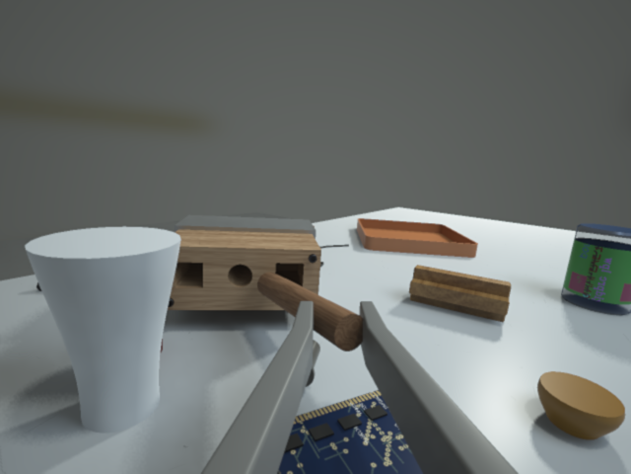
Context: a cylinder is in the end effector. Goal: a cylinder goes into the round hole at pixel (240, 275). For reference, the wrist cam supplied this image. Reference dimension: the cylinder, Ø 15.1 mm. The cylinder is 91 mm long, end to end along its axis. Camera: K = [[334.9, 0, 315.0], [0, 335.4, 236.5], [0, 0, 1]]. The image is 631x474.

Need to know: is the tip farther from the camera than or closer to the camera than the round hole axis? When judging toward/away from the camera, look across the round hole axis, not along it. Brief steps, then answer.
Tip at (268, 283), round hole at (240, 275)
Gap along the axis ≈ 3.8 mm
Pushed straight in, it lands at (268, 281)
Its miss has a component of 3.2 px farther from the camera
Scale that way ≈ 1.5 px/mm
Offset = 3.2 / 1.5 = 2.1 mm
Final answer: Farther
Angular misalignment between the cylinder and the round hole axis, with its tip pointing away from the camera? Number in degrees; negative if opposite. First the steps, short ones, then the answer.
Tip at (268, 283)
50 mm back along its center line: (304, 305)
If it were straight, that would be at (268, 321)
The difference has a component of 15.4 px closer to the camera
At about 1.9 px/mm, that's 15.4 / 1.9 = 8.1 mm
Its back end leans asin(8.1 / 50) = 9° that way, so its tip points farther from the camera
Final answer: 9
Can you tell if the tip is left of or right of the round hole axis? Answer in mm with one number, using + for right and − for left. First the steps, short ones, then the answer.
Tip at (268, 283), round hole at (240, 275)
Gap along the axis ≈ 3.8 mm
Pushed straight in, it lands at (268, 281)
Its miss has a component of 29.0 px right
Scale that way ≈ 1.6 px/mm
Offset = 29.0 / 1.6 = 18.1 mm
Final answer: 18.1
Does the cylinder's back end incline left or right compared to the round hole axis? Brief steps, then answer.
Tip at (268, 283)
50 mm back along its center line: (304, 305)
If it were straight, that would be at (268, 321)
The difference has a component of 33.9 px right
At about 2.03 px/mm, that's 33.9 / 2.03 = 16.7 mm
Its back end leans asin(16.7 / 50) = 20° that way, so its tip points left
Final answer: Right
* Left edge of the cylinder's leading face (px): (257, 283)
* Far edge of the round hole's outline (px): (239, 287)
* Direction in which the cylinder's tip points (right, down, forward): [-0.48, -0.09, 0.87]
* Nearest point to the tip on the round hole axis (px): (239, 278)
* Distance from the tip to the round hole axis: 18.2 mm
